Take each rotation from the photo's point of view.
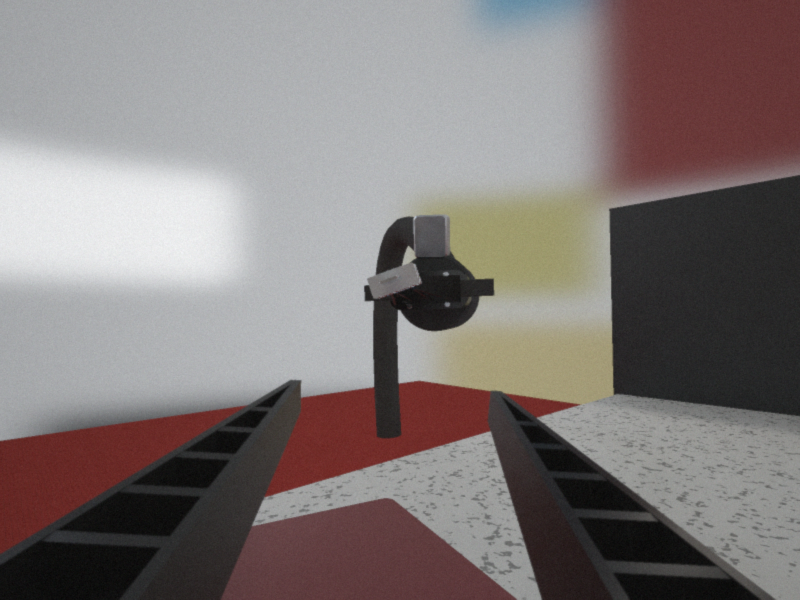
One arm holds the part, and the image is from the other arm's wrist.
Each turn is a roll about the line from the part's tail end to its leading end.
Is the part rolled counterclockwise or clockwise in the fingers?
Counterclockwise
